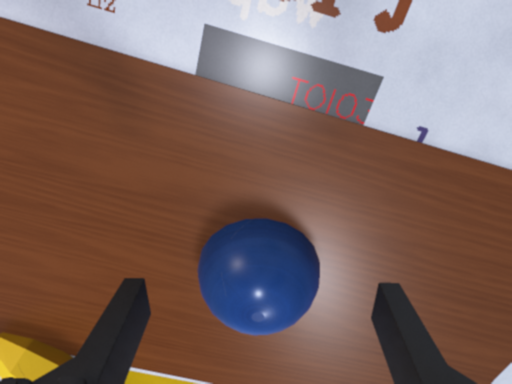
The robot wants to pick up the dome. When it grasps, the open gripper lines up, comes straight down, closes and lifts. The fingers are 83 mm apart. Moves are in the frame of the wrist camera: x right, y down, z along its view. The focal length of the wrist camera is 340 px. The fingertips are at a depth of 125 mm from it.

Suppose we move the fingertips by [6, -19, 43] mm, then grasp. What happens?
It slips out as the fingers close.
